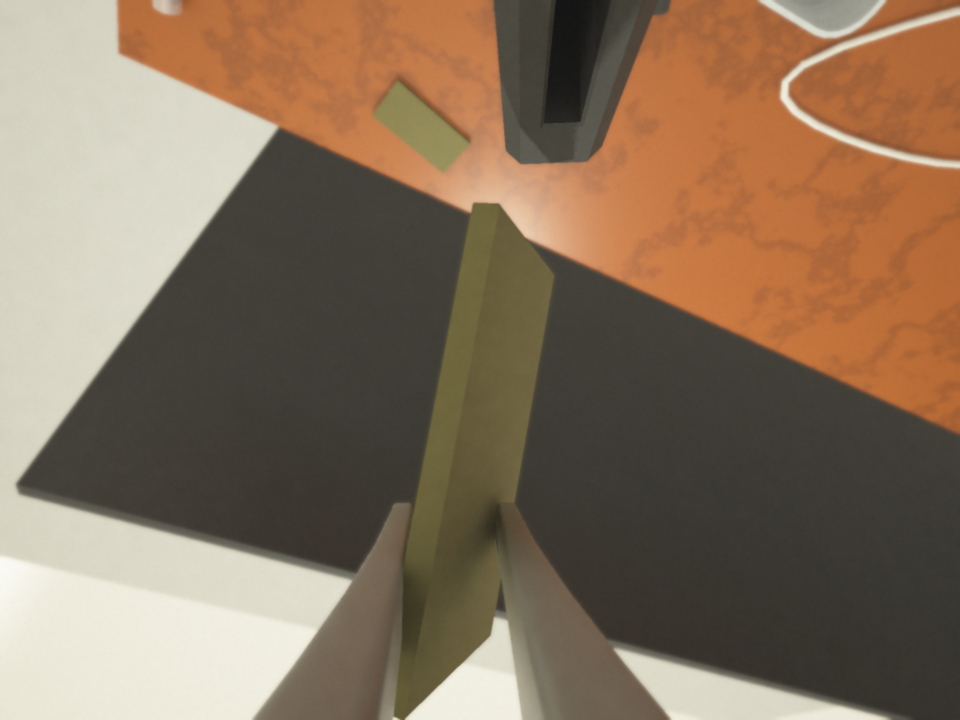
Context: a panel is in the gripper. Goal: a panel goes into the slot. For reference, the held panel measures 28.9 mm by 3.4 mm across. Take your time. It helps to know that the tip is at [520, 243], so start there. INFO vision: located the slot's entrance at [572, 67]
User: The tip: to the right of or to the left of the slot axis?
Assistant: left

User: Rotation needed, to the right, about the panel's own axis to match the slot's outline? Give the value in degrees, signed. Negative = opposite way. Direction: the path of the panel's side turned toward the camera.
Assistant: +16

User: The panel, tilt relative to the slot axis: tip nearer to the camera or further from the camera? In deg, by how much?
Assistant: 7 deg further

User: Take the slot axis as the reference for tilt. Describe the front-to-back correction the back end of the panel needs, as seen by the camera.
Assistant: Leaning away from the camera

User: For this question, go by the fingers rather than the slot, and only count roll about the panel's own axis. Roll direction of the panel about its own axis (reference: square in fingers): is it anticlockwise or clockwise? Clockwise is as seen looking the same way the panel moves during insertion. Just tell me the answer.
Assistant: anticlockwise

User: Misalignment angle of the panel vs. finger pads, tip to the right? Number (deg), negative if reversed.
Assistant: +10

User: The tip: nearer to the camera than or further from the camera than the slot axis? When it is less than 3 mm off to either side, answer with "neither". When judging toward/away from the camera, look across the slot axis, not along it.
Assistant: further

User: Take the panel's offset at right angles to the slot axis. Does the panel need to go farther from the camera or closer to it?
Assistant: Closer to the camera, by 20.1 mm.

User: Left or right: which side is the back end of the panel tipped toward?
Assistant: Left

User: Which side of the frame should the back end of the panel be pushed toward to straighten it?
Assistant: Right
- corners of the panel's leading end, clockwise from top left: [472, 201], [500, 202], [554, 273], [534, 272]
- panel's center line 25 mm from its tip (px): [488, 420]
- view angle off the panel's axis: 73 deg
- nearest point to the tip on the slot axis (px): [573, 203]
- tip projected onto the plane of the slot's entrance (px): [519, 143]
